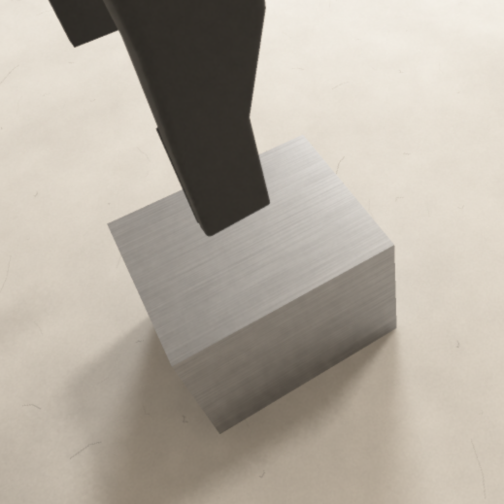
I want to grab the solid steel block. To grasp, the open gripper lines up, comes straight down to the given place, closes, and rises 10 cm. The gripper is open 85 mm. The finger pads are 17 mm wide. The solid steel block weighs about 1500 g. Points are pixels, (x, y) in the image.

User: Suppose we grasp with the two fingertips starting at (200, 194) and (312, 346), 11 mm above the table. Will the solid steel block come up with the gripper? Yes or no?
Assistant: No
